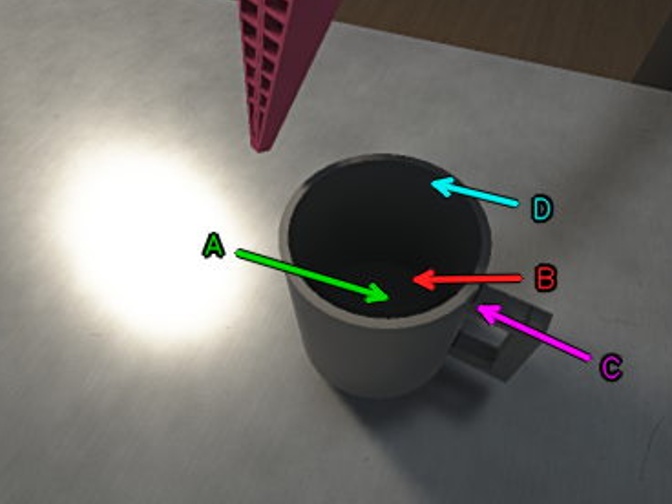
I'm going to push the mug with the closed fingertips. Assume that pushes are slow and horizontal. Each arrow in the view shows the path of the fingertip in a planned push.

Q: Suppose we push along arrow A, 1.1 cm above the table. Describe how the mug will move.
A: It slides, and turns clockwise by about 45° (seen from above).
